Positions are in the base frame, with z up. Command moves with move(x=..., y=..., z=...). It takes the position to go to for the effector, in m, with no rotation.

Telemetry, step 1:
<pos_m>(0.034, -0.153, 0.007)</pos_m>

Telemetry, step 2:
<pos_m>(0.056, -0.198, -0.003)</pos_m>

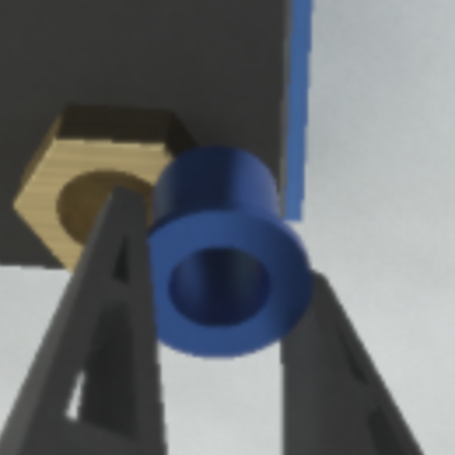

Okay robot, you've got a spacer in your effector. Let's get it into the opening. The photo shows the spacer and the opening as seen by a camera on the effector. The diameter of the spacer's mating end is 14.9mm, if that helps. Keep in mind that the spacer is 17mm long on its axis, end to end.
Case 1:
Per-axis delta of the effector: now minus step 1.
(0.022, -0.045, -0.010)
